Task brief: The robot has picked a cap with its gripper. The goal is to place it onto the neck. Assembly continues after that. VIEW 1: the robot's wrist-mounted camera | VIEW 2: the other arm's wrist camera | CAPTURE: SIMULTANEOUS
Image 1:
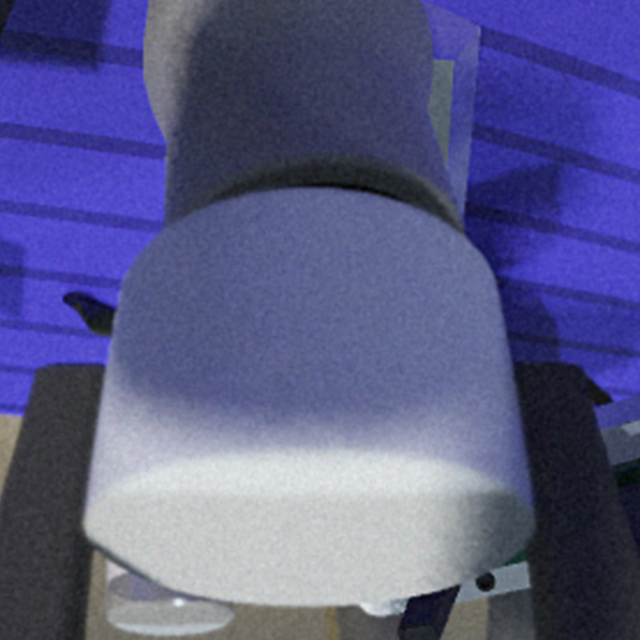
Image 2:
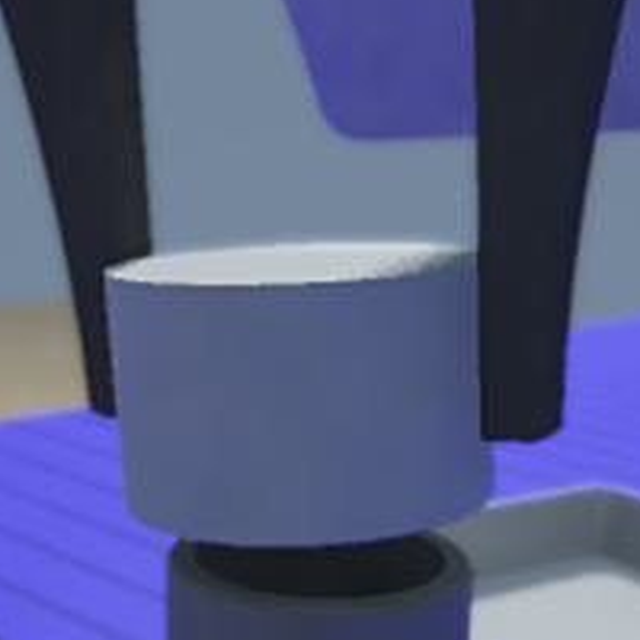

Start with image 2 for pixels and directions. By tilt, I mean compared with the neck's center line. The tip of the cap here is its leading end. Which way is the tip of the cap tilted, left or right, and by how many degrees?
Right, 5 degrees
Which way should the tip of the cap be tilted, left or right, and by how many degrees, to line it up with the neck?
Left, 5 degrees
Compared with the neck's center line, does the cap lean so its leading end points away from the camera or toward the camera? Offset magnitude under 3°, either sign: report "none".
none
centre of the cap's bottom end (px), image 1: [309, 322]
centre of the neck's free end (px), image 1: [315, 273]
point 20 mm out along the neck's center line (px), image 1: [338, 448]
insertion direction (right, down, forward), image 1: [-0.09, -0.82, 0.57]
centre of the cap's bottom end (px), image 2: [310, 495]
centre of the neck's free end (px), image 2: [320, 554]
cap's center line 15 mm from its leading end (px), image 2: [303, 345]
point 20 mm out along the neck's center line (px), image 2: [328, 358]
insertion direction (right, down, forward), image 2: [-0.04, 0.94, 0.33]
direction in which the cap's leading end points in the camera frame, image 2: [0.04, 0.95, 0.30]
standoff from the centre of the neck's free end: 6.1 mm
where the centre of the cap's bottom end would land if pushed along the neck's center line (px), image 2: [308, 552]
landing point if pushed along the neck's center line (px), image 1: [303, 274]
